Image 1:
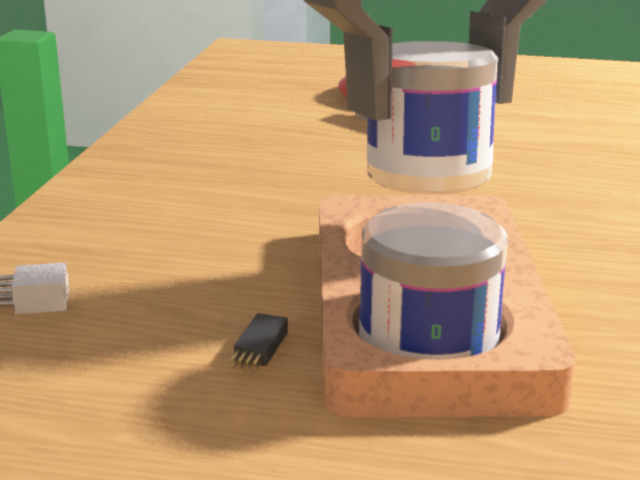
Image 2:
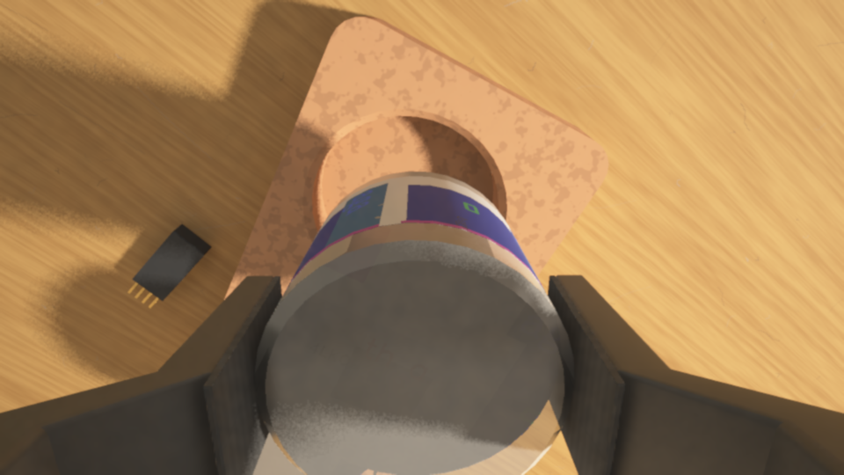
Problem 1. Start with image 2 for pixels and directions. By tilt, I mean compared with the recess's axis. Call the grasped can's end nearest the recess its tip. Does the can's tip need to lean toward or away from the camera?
It needs to lean toward the camera.

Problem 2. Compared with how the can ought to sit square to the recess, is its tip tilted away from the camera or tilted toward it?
Away from the camera

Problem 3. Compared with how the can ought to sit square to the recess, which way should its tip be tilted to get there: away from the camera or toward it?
Toward it

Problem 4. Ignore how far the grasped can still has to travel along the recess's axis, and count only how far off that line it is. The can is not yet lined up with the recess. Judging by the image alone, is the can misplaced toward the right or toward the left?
Toward the right

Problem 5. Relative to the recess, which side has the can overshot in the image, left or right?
Right

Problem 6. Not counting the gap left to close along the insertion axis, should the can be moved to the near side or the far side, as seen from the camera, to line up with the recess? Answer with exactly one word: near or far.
near

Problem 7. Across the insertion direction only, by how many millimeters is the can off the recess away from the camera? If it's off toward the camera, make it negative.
+3.6 mm

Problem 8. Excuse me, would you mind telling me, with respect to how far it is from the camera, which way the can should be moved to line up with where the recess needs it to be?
Nearer the camera
